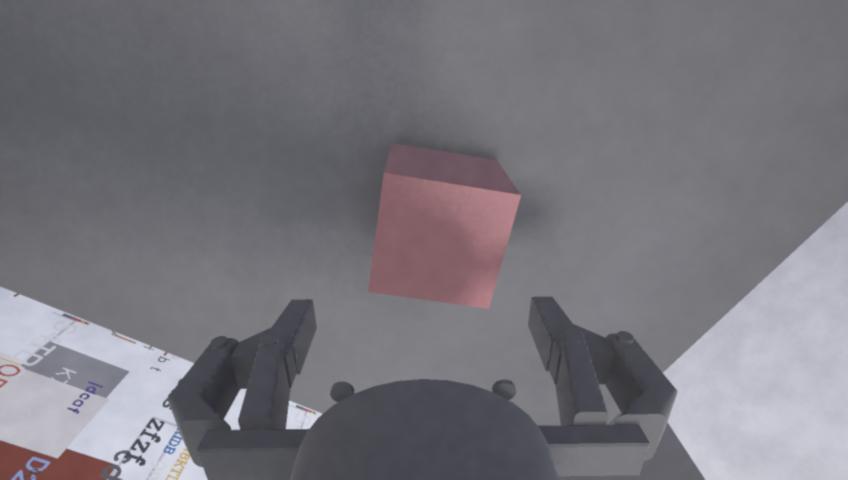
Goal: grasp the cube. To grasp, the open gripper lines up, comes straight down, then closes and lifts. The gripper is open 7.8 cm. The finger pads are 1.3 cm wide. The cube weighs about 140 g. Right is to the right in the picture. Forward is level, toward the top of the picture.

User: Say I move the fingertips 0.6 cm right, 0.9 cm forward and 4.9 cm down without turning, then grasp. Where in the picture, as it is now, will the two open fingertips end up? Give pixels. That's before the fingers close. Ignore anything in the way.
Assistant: [350, 235] and [518, 233]

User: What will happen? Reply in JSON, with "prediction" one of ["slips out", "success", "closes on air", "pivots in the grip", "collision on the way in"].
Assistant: {"prediction": "success"}

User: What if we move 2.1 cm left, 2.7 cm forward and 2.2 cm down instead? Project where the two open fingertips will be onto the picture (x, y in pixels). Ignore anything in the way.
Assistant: [264, 222] and [468, 220]

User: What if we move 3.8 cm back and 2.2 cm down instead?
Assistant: [335, 355] and [508, 353]

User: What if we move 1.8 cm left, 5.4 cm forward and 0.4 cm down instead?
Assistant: [242, 166] and [488, 163]

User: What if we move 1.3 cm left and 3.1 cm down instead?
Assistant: [302, 271] and [483, 269]

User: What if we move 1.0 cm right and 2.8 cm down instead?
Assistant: [353, 275] and [537, 272]

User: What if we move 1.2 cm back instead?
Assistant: [318, 339] and [526, 336]

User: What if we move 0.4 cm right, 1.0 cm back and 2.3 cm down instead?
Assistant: [339, 300] and [522, 297]

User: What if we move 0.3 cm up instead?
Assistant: [313, 319] and [531, 316]
